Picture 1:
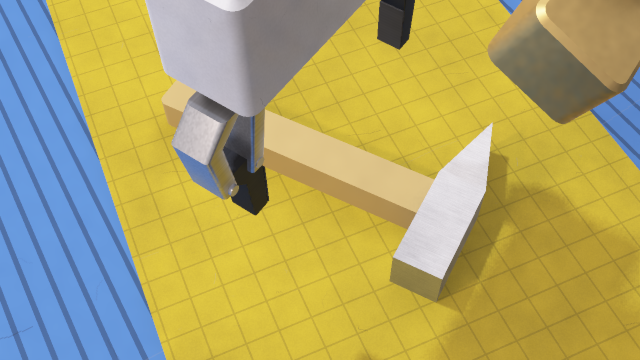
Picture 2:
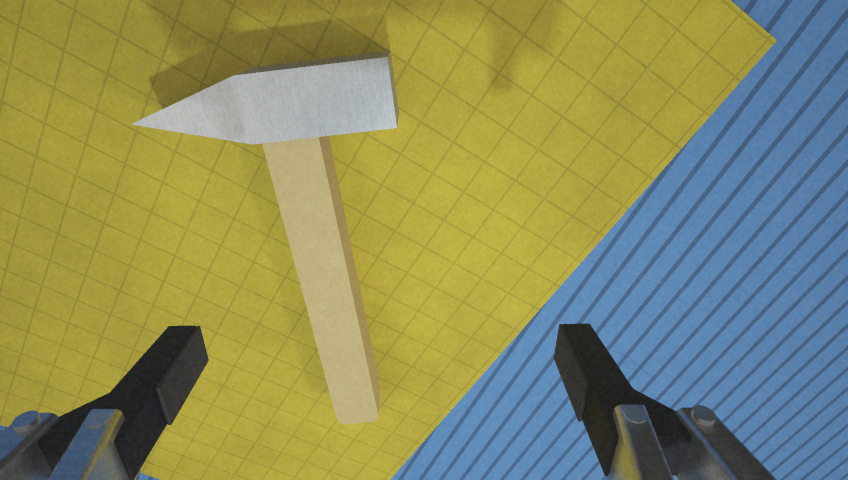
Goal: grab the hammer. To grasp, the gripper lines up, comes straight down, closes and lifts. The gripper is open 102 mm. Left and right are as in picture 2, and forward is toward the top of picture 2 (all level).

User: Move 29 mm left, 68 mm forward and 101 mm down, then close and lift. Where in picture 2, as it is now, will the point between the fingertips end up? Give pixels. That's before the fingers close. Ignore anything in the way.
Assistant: (320, 56)

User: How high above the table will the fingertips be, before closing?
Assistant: 12 mm

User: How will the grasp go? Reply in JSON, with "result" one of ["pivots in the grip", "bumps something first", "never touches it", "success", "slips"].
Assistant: {"result": "slips"}
